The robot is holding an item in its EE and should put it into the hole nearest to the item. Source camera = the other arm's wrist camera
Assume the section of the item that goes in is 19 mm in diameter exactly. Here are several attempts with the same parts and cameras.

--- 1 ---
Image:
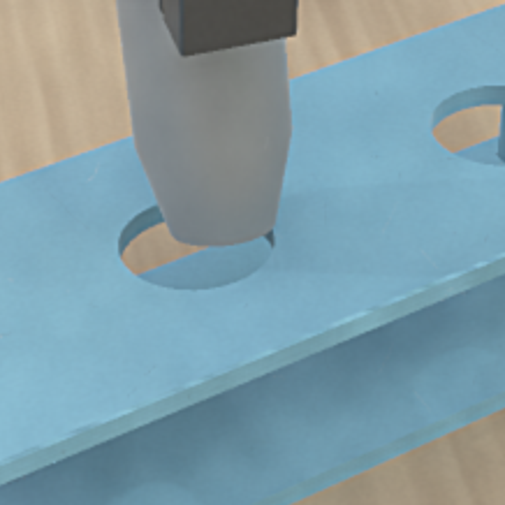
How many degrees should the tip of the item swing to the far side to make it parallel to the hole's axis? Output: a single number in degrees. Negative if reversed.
14
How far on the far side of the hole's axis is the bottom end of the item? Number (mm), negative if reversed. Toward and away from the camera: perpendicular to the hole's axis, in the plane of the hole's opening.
0.7
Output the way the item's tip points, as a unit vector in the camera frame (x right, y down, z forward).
[0.09, 0.84, 0.54]

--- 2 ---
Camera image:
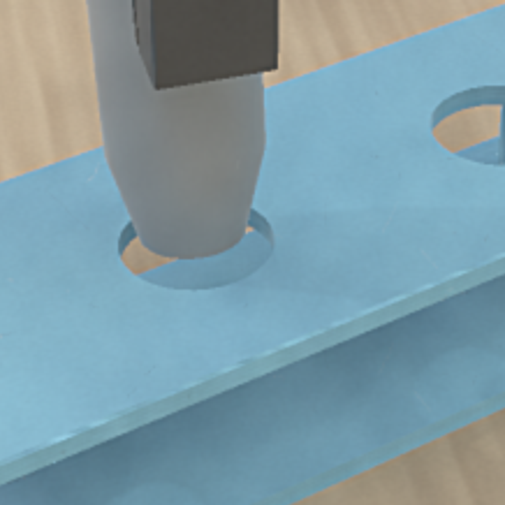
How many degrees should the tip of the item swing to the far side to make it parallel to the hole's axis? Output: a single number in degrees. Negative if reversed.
4
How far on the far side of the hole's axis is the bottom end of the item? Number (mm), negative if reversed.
-1.8
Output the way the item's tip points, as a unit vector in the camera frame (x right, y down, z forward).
[0.05, 0.74, 0.67]

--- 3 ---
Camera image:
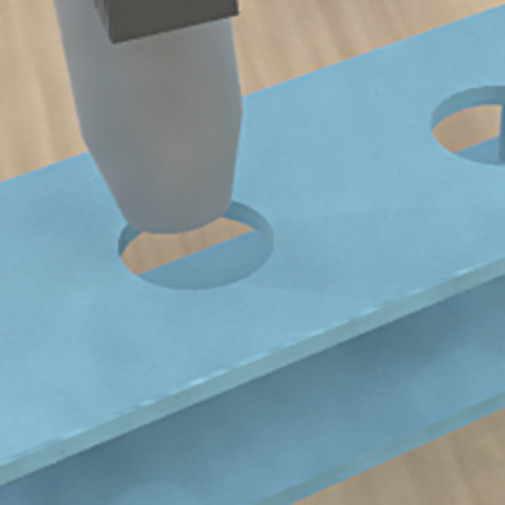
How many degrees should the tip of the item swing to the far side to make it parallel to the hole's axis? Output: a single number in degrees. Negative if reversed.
4
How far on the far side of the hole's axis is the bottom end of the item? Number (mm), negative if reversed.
-1.6
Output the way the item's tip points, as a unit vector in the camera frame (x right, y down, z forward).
[0.12, 0.74, 0.66]

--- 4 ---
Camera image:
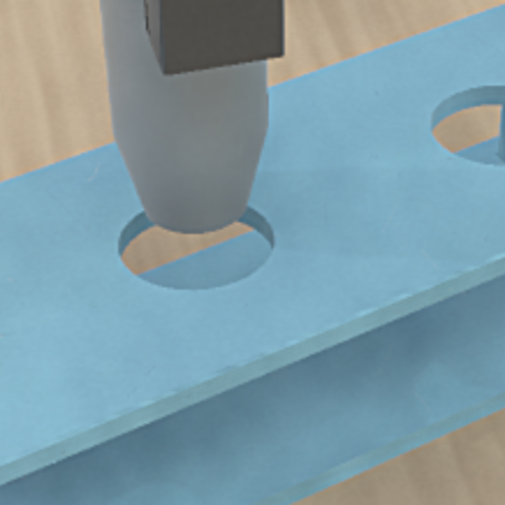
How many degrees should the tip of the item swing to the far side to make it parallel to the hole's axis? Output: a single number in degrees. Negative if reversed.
0
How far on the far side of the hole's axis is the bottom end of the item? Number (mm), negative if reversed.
7.6
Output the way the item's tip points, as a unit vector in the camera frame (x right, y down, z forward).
[0.03, 0.70, 0.72]

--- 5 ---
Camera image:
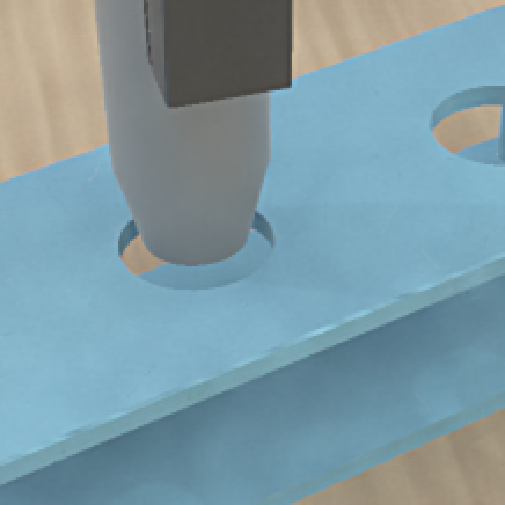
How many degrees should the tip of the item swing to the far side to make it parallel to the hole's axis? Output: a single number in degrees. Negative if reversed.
0
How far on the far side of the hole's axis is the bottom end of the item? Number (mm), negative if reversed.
0.0
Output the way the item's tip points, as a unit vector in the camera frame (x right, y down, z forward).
[0.03, 0.70, 0.72]

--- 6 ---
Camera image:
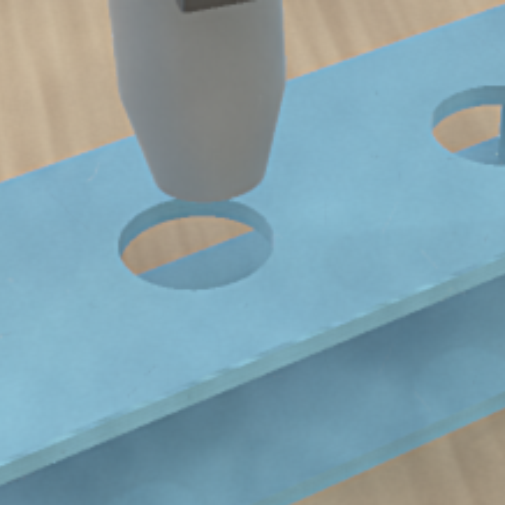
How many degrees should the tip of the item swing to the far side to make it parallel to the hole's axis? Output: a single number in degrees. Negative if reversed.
4
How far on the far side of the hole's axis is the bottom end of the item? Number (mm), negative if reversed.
-3.4
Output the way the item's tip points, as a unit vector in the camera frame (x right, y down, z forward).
[0.06, 0.75, 0.66]

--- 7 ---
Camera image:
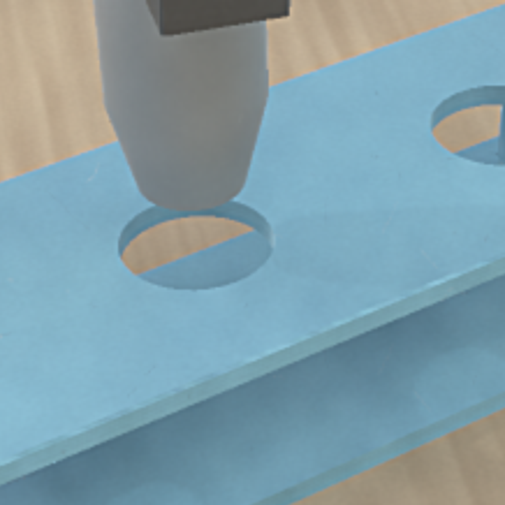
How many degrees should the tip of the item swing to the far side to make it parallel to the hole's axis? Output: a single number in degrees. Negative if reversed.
0
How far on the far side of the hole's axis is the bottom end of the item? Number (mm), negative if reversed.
0.1
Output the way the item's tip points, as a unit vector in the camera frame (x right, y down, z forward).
[0.03, 0.70, 0.72]

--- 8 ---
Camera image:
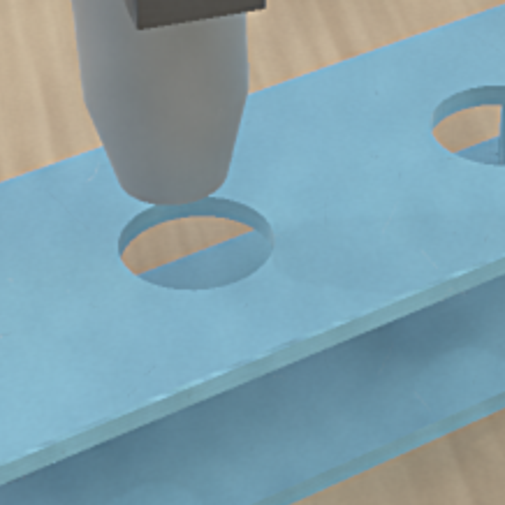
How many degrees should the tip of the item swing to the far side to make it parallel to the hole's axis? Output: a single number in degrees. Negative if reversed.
0
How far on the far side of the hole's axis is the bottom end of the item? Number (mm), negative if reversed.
-0.7
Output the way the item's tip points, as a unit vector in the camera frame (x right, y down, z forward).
[0.03, 0.69, 0.72]
